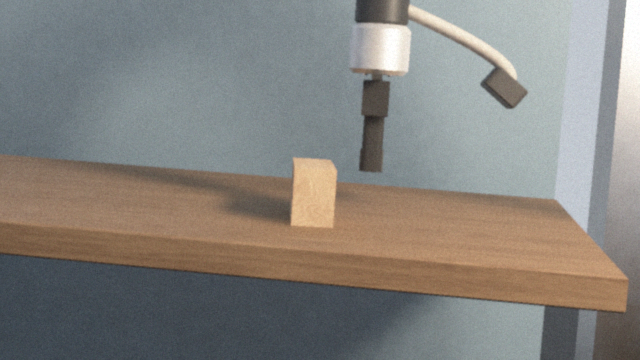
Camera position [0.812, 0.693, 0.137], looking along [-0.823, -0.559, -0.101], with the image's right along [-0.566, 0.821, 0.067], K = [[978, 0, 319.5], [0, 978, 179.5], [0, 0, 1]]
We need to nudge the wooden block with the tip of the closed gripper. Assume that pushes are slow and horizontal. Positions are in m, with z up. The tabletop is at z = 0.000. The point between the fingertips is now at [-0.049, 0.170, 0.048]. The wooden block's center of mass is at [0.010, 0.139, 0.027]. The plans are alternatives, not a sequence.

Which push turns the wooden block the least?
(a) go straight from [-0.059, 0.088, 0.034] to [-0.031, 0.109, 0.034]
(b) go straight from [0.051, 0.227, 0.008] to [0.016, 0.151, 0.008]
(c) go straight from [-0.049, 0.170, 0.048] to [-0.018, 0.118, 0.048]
(a)

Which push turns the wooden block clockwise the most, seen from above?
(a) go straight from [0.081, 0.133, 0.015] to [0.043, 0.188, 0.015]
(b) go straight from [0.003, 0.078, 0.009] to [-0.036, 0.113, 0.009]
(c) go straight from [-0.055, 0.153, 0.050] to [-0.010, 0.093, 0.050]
(b)

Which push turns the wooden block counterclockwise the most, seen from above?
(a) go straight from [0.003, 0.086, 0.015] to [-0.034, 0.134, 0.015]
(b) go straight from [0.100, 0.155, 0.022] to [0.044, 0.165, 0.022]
(b)

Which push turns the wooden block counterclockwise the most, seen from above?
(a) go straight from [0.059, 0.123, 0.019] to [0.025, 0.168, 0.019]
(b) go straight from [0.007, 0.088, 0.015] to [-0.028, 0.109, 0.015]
(a)
